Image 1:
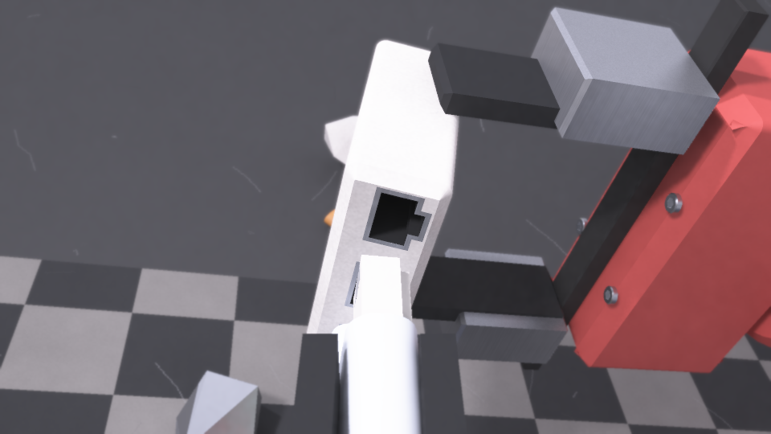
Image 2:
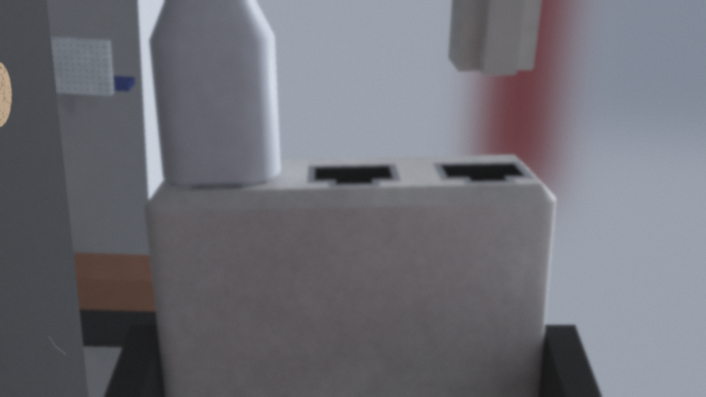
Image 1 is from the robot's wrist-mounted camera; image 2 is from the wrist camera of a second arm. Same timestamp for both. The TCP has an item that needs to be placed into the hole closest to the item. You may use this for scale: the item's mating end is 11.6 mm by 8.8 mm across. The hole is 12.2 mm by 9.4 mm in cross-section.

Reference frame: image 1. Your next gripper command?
Swing the item's back end 8° left, pivoting on its leading end. Twist it 4° clockwise, as seen from its back end. Shift the item 1.2 mm right and 0.8 mm away from the camera. Then guide it straight in.
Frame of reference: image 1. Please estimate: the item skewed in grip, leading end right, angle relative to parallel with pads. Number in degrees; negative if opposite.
-1
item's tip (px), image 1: (375, 277)
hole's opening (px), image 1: (392, 219)
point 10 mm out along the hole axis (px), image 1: (386, 256)
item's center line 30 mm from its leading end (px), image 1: (379, 427)
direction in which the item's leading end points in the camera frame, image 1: [-0.02, -0.69, 0.73]
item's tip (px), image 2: (489, 64)
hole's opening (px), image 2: (481, 170)
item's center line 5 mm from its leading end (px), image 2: (492, 32)
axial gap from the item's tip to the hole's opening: 16.6 mm
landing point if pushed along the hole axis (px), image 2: (484, 168)
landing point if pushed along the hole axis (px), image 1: (387, 215)
